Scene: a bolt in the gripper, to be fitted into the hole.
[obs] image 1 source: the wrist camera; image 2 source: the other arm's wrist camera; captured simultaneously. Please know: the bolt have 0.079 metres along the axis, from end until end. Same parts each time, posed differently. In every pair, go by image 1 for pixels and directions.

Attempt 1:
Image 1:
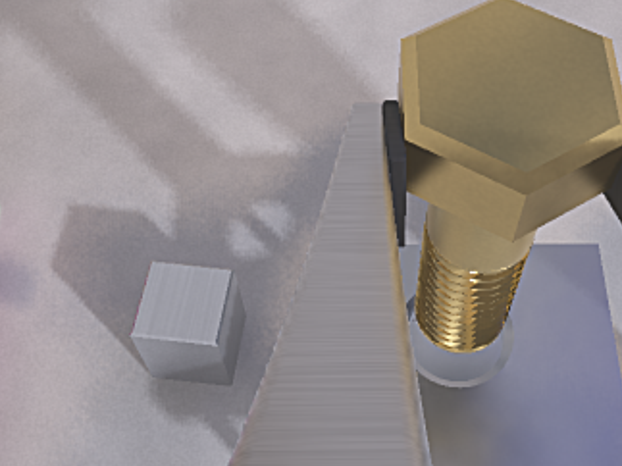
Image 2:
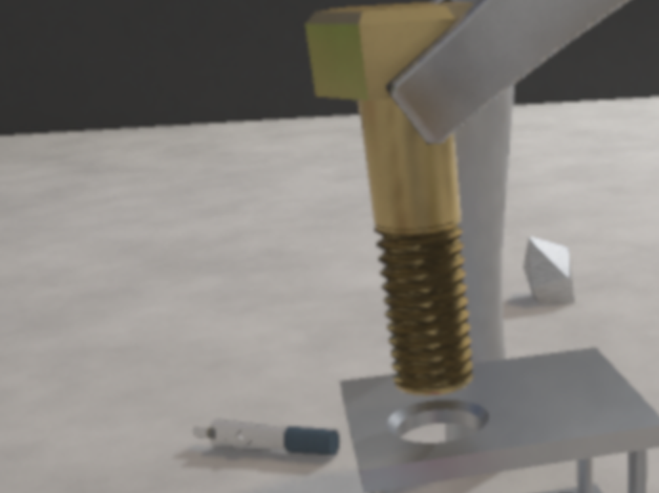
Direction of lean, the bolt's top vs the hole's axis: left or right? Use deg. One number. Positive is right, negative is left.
0
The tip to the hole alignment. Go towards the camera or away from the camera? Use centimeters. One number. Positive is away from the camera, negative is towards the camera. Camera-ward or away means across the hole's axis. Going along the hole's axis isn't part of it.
-0.01

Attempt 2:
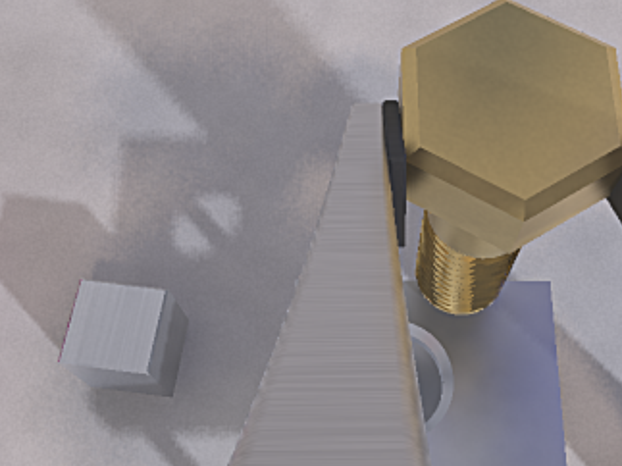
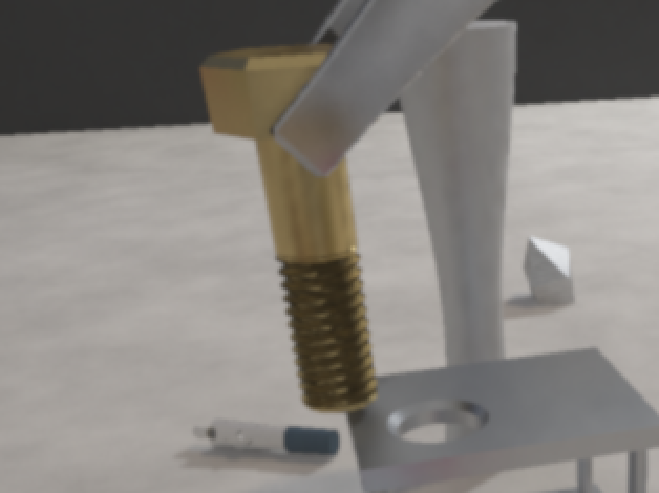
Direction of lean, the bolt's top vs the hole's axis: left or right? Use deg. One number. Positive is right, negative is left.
0
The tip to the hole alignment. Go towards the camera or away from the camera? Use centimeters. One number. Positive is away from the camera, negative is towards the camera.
-2.58

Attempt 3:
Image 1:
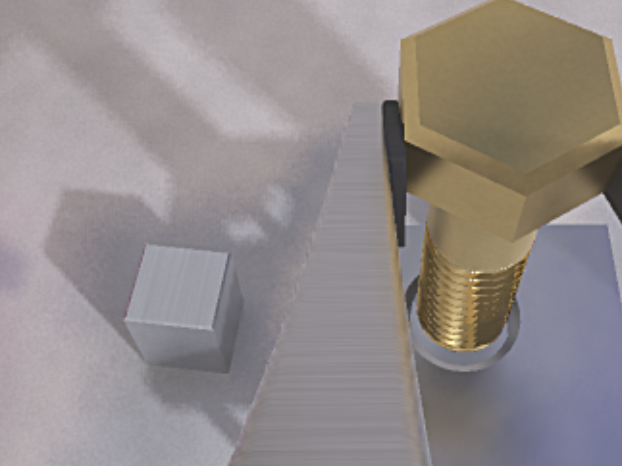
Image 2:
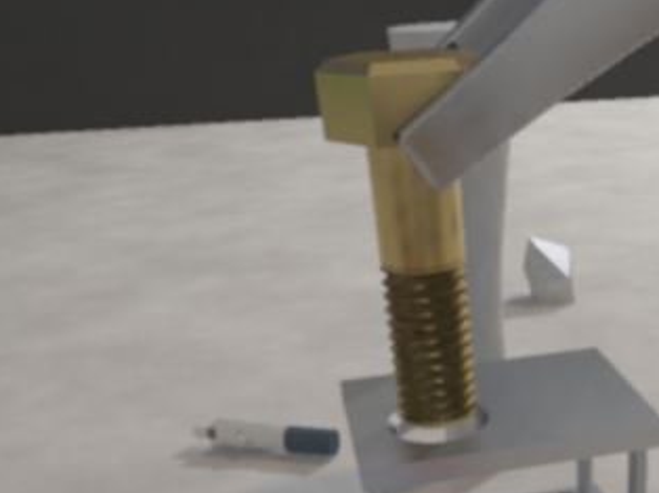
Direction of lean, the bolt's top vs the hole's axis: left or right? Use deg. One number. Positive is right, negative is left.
0
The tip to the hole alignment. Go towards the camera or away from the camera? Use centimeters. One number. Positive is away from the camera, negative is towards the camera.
0.00
